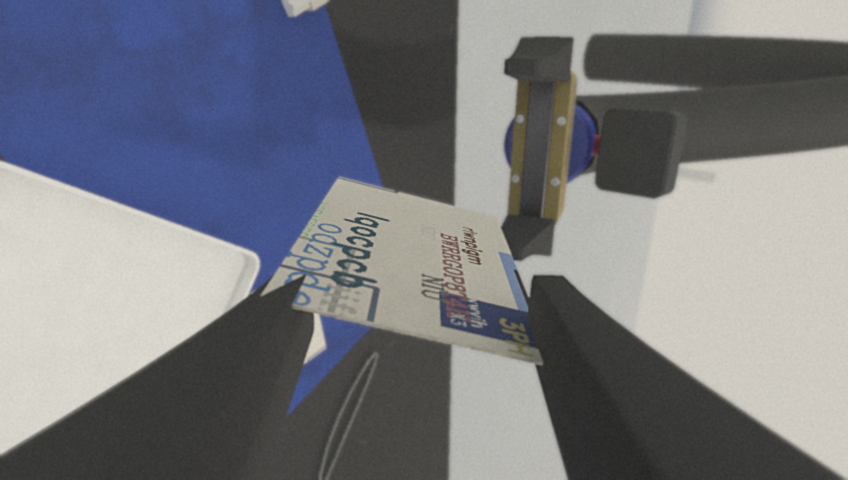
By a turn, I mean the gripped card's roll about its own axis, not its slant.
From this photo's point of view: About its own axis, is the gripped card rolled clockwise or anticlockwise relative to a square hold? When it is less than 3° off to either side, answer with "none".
Clockwise
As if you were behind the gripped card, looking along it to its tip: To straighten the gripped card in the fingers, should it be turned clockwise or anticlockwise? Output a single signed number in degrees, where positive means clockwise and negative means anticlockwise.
-14
